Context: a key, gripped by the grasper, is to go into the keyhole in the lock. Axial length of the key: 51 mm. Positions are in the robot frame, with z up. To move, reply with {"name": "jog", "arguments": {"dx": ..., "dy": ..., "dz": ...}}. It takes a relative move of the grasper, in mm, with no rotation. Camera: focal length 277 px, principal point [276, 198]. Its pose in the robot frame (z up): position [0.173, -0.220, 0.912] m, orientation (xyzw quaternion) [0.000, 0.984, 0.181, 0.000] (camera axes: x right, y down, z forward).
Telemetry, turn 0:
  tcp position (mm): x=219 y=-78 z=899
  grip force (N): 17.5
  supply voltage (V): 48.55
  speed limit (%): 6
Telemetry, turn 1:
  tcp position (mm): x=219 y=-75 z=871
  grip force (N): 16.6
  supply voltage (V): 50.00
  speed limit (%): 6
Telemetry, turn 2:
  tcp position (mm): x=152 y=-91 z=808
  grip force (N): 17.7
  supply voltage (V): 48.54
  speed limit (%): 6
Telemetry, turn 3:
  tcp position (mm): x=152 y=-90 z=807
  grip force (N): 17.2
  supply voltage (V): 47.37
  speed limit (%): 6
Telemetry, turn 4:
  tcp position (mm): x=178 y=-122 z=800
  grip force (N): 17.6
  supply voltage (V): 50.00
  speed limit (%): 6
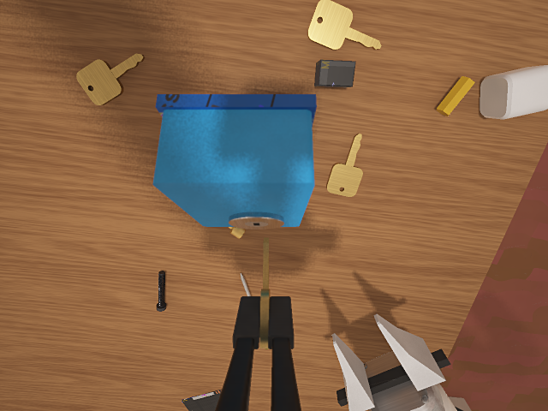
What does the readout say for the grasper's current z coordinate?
800

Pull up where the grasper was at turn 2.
x=152 y=-91 z=808
